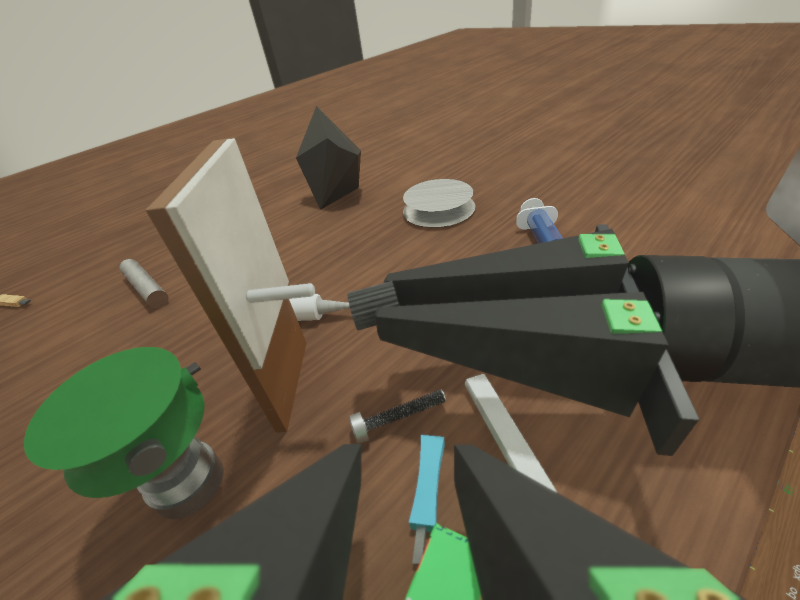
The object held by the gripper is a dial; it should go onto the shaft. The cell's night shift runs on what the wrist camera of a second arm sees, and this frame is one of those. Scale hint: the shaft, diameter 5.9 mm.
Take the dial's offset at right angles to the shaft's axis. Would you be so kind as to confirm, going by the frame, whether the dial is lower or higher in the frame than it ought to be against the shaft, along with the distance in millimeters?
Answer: Lower, 12.4 mm

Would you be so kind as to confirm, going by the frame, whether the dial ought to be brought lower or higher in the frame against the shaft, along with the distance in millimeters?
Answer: Higher, 12.4 mm

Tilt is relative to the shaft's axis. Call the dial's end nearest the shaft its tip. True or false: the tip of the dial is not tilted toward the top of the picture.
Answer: True

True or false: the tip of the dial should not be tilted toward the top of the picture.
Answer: False

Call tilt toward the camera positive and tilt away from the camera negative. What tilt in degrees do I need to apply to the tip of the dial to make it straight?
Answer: -6°

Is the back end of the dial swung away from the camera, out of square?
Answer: Yes

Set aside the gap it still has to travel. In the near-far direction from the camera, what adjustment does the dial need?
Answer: Move it nearer the camera.
